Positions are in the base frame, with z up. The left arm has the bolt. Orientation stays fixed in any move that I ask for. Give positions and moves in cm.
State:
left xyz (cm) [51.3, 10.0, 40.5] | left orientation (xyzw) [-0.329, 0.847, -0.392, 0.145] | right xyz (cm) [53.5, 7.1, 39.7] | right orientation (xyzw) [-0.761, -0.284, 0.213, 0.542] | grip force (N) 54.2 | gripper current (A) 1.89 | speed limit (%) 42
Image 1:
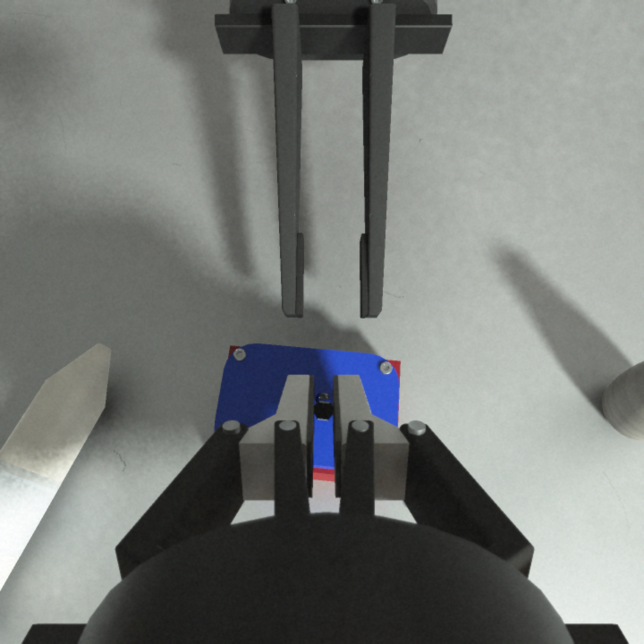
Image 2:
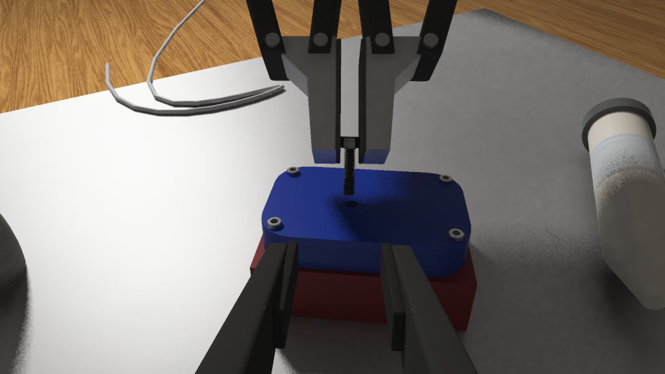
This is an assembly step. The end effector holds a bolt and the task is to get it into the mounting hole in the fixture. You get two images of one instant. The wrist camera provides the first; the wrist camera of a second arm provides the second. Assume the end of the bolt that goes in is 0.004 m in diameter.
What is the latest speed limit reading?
42%
